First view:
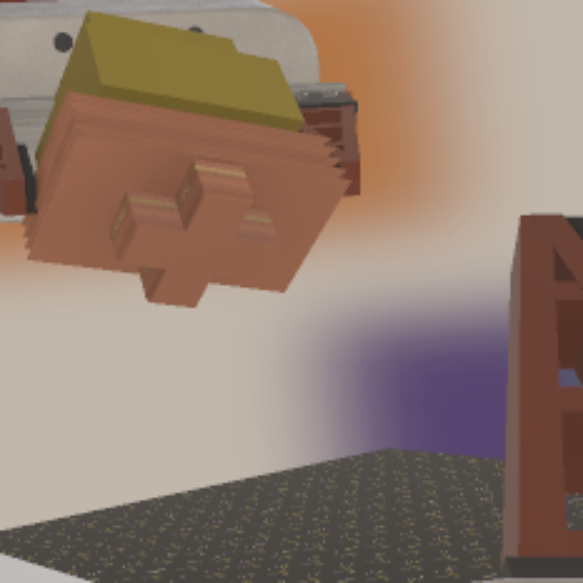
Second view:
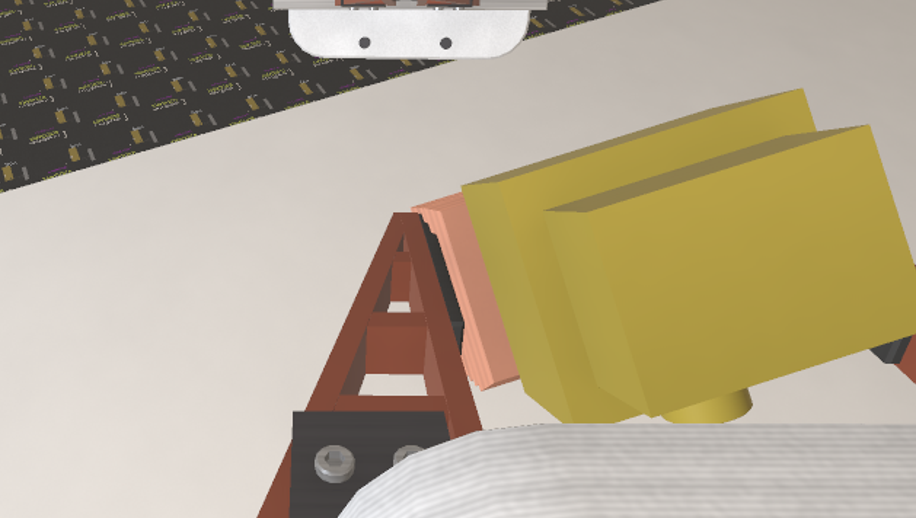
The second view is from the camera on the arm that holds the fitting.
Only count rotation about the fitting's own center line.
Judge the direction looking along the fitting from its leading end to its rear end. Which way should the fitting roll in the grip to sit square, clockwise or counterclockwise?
Counterclockwise

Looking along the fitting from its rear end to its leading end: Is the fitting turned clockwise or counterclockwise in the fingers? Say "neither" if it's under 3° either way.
Counterclockwise

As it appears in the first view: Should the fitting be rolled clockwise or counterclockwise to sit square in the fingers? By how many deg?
Counterclockwise, 17°
